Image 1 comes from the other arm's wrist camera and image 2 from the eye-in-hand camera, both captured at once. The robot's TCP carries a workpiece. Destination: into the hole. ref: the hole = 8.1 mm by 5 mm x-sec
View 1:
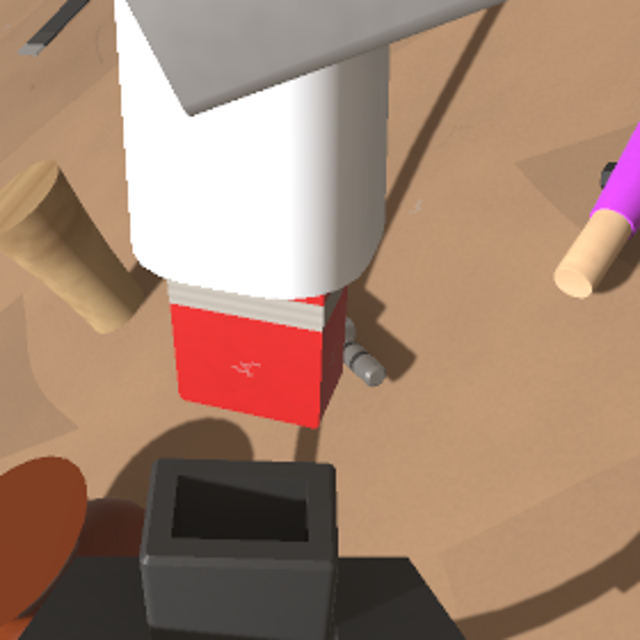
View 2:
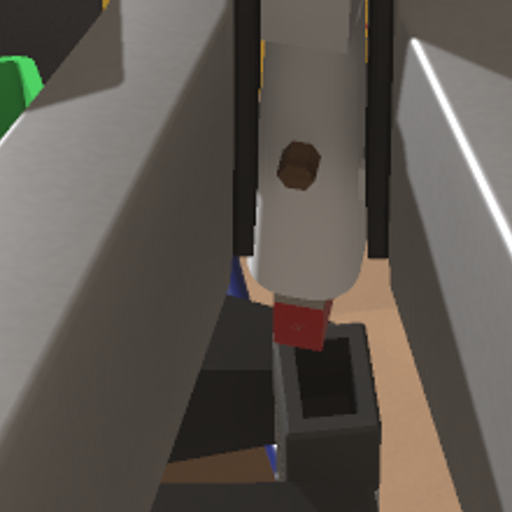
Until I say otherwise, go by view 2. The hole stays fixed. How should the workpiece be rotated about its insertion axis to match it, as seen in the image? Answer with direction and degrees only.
counterclockwise 17 degrees
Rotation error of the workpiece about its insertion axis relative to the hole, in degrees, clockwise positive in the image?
+17
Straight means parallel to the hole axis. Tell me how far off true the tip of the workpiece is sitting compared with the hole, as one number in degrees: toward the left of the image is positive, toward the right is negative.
2°
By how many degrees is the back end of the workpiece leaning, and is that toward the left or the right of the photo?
2°, toward the right.
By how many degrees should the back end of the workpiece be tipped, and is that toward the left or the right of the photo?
2°, toward the left.
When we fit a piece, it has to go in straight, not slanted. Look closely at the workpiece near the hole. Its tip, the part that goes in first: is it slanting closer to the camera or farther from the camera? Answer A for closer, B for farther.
A
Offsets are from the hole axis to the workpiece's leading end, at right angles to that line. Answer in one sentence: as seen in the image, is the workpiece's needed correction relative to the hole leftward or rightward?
Its needed correction is rightward.
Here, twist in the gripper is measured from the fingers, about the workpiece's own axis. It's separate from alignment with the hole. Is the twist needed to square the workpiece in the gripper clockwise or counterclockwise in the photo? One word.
counterclockwise
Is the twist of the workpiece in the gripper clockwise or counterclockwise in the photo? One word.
clockwise
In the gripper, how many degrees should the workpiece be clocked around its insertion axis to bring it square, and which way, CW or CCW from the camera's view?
10° CCW
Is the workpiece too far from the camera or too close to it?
Too close to the camera, by 1.4 mm.
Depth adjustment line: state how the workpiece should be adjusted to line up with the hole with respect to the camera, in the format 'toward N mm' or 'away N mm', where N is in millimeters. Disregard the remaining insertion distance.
away 1.4 mm
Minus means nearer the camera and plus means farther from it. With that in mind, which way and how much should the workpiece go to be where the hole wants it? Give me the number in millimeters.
+1.4 mm
